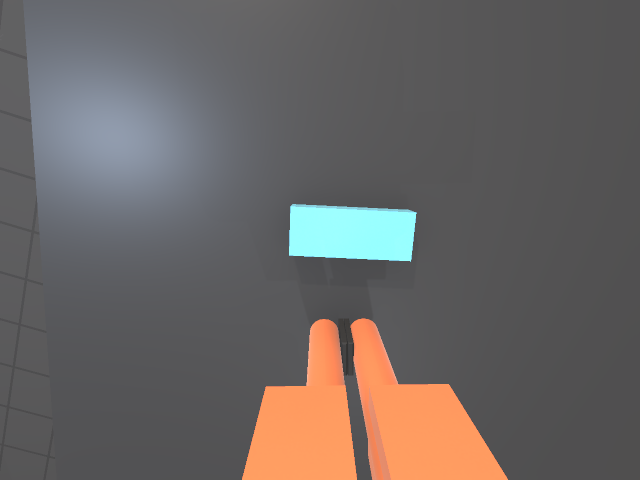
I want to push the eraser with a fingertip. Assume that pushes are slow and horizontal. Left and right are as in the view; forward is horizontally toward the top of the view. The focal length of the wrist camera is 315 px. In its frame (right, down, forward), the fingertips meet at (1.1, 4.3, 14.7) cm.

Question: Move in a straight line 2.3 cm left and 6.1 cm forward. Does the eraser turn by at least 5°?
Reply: Yes
